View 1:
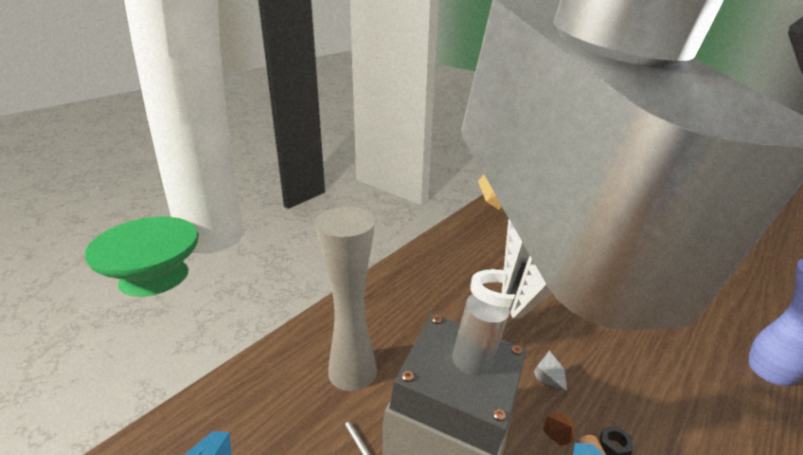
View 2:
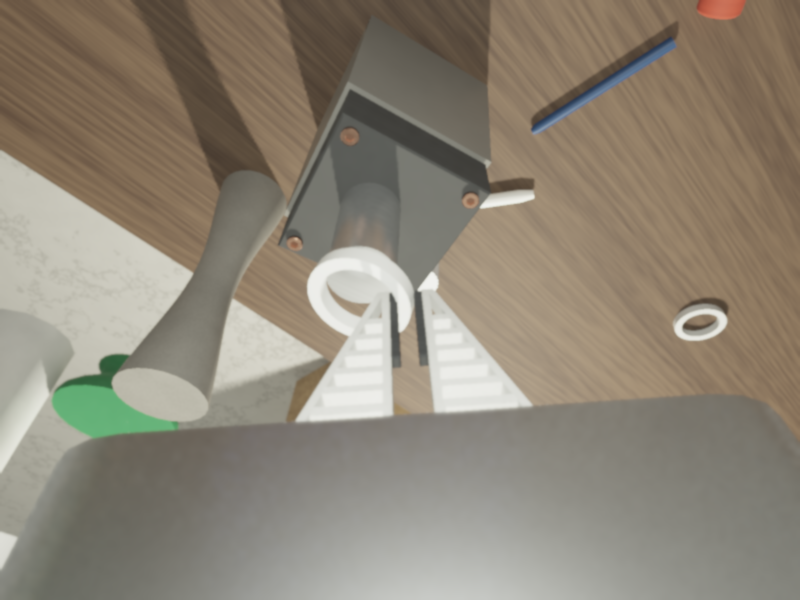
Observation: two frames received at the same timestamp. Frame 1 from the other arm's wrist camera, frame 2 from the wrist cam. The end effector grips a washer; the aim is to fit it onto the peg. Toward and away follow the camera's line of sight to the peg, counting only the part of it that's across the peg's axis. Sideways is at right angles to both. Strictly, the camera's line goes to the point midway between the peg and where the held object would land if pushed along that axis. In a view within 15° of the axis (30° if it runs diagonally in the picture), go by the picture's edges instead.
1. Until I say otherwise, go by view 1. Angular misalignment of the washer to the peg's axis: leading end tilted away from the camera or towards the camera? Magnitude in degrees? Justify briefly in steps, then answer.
Leading end at (501, 292)
10 mm back along its center line: (504, 274)
If it were straight, that would be at (506, 277)
The difference has a component of 2.2 px away from the camera
At about 1.18 px/mm, that's 2.2 / 1.18 = 1.9 mm
Its tail end leans asin(1.9 / 10) = 11° that way, so its leading end points towards the camera
So: 11° towards
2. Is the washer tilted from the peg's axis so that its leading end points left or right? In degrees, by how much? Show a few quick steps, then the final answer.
Leading end at (501, 292)
10 mm back along its center line: (504, 274)
If it were straight, that would be at (506, 277)
The difference has a component of 2.7 px left
At about 2.08 px/mm, that's 2.7 / 2.08 = 1.3 mm
Its tail end leans asin(1.3 / 10) = 7° that way, so its leading end points right
So: 7° right
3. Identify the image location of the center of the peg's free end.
(487, 306)
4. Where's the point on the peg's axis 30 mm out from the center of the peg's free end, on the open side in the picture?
(501, 261)
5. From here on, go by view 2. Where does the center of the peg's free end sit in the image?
(361, 276)
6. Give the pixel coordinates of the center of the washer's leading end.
(363, 290)
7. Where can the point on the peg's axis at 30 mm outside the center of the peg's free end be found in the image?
(351, 343)
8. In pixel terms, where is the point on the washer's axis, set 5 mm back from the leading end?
(358, 301)
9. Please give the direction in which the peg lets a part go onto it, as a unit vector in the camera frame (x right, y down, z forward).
[0.03, -0.65, 0.76]
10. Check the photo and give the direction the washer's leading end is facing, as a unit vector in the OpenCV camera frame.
[0.26, -0.65, 0.72]
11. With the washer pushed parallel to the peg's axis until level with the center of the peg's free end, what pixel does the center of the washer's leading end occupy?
(367, 266)
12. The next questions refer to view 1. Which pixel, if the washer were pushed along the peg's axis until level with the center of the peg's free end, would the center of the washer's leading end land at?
(496, 309)
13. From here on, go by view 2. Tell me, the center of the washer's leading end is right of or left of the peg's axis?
right
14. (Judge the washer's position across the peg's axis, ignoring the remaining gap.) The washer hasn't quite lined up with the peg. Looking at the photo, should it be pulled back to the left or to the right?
It should be pulled back to the left.
